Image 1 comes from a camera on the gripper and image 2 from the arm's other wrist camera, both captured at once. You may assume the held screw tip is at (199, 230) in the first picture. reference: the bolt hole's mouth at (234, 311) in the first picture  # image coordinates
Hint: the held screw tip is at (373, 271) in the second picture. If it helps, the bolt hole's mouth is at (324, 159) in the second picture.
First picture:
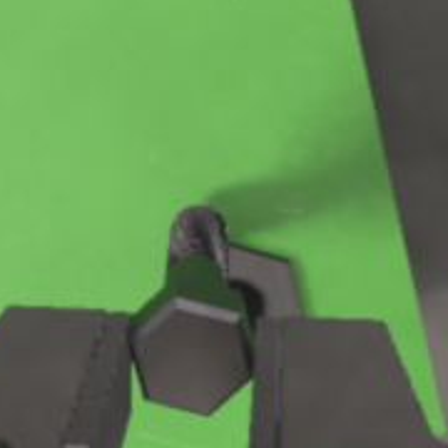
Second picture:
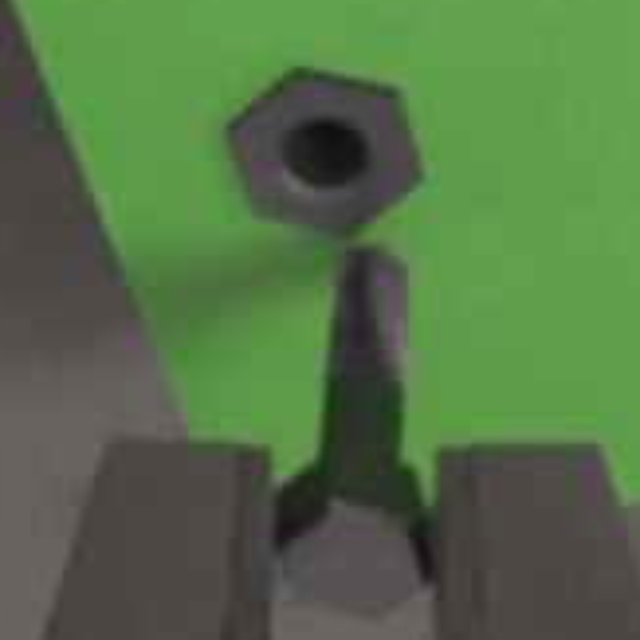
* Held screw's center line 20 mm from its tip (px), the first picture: (194, 310)
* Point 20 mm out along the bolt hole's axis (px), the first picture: (224, 400)
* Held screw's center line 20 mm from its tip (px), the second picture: (359, 454)
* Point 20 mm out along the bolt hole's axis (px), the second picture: (319, 331)
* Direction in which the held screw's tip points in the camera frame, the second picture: [0.07, -0.47, 0.88]
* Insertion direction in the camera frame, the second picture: [0.01, -0.47, 0.88]
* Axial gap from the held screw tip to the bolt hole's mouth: 1.7 mm
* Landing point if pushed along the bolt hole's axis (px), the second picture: (372, 258)
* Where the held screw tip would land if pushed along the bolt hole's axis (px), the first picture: (200, 225)
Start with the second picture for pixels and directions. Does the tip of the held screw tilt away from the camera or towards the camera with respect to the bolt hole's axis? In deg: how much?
0°
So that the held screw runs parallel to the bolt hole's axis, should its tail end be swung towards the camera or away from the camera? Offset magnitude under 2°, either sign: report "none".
none
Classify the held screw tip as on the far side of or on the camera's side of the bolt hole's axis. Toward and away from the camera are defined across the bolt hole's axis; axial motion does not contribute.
Far side
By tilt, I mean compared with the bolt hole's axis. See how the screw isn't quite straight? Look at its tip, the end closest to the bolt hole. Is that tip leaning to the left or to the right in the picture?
Right
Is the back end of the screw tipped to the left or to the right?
left
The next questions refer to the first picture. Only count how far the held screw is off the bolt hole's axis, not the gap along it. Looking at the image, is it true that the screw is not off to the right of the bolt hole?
Yes
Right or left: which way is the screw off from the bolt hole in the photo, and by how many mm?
Left, 4.9 mm
